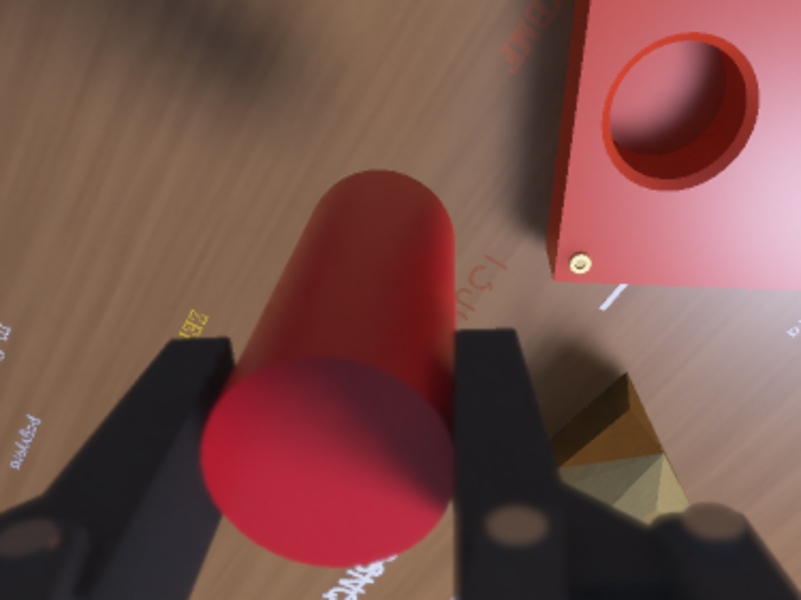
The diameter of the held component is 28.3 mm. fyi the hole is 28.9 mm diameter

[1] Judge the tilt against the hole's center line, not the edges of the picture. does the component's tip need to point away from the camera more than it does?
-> no

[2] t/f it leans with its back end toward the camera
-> true

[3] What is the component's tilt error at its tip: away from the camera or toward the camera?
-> The tip is off by 6° away from the camera.

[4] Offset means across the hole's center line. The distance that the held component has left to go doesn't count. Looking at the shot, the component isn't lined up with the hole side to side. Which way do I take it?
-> Right

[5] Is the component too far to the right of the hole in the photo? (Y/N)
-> N

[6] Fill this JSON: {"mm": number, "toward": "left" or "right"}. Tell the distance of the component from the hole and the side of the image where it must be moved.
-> {"mm": 63.5, "toward": "right"}
